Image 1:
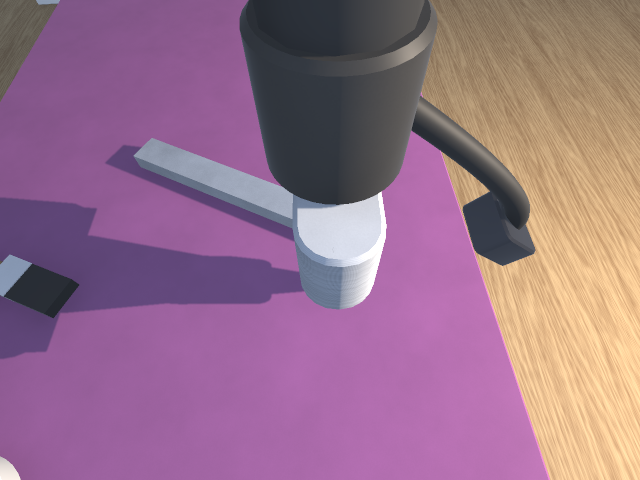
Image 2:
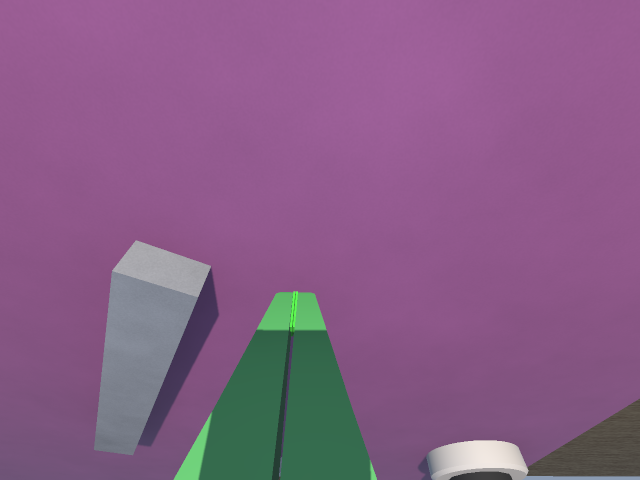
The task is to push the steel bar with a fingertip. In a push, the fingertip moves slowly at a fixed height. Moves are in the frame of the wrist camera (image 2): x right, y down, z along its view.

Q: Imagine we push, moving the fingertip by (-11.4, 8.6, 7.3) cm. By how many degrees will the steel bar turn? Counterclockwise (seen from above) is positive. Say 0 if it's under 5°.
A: 0
